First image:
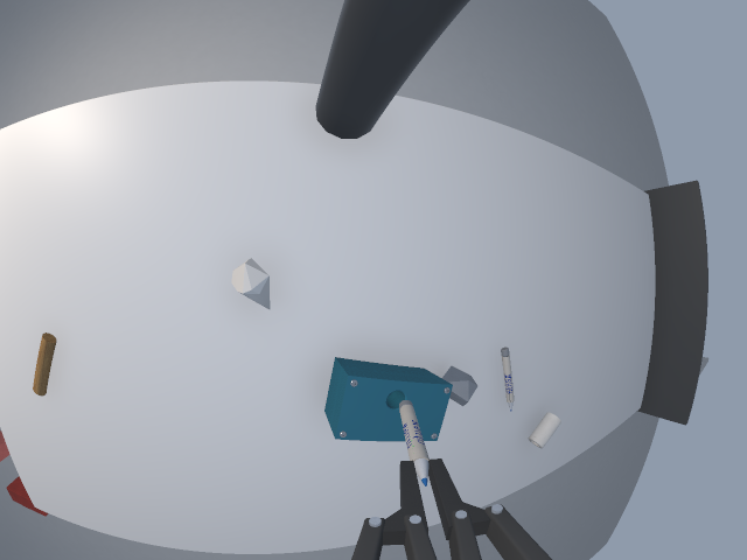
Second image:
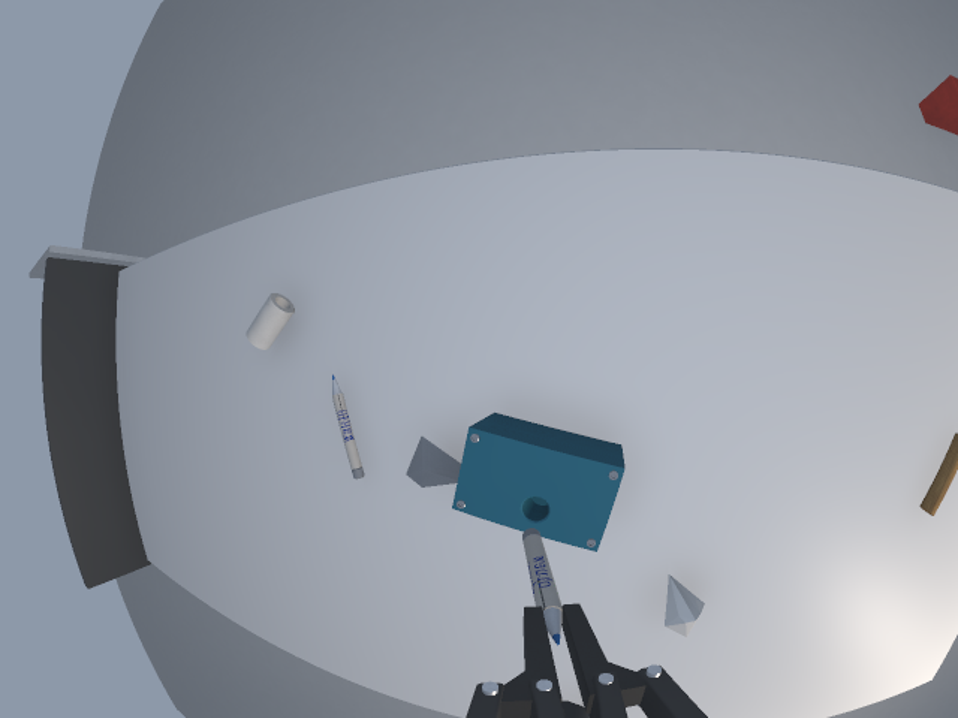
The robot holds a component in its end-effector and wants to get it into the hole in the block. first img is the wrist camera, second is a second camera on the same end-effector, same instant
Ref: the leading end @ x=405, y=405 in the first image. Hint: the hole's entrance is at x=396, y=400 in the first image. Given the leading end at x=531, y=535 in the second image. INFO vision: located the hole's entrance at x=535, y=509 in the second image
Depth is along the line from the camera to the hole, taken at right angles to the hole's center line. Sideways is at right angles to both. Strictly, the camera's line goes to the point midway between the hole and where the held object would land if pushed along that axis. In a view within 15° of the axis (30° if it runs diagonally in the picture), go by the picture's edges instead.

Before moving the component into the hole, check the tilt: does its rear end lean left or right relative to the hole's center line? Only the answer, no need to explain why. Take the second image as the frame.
Right
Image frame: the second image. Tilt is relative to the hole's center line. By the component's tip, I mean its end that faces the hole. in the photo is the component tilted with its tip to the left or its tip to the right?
left
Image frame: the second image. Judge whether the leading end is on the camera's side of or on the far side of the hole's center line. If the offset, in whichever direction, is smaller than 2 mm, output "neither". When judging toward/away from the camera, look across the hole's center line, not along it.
Far side
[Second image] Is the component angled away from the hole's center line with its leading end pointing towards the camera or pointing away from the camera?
Away
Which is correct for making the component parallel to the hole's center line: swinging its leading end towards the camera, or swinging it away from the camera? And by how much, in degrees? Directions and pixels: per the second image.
7 degrees towards
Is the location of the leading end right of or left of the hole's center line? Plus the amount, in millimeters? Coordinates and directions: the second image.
4.2 mm right
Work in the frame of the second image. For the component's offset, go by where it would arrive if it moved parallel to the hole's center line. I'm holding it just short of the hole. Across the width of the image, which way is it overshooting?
To the right.
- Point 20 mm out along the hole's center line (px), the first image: x=406, y=409
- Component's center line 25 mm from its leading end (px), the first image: x=409, y=420
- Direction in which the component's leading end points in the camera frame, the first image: [0.02, -0.01, 1.00]
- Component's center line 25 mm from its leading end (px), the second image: x=536, y=556
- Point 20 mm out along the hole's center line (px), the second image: x=528, y=523
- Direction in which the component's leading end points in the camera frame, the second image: [0.02, -0.01, 1.00]
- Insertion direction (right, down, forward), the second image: [0.31, -0.03, 0.95]
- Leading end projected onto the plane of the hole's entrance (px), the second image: x=538, y=518
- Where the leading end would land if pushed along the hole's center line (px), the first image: x=393, y=394
